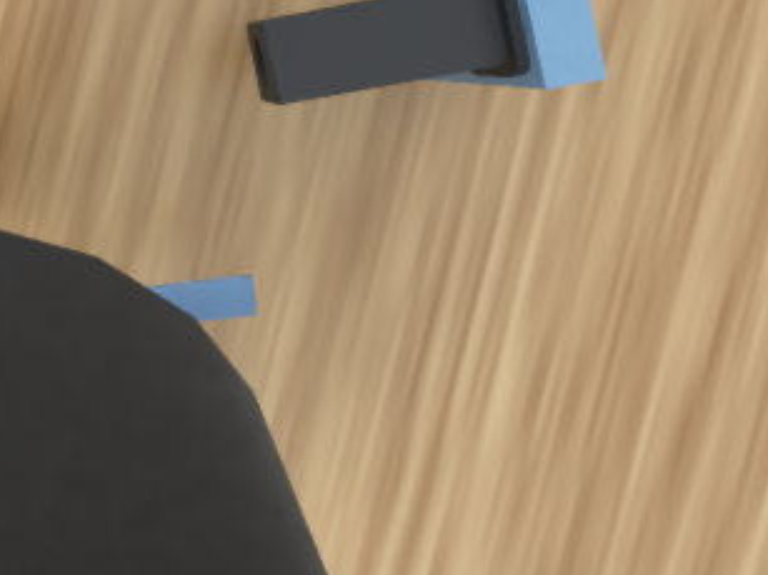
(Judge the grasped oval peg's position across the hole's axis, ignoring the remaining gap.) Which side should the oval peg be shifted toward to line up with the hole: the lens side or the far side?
the lens side

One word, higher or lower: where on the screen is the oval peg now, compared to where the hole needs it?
lower

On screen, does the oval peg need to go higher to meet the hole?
Yes
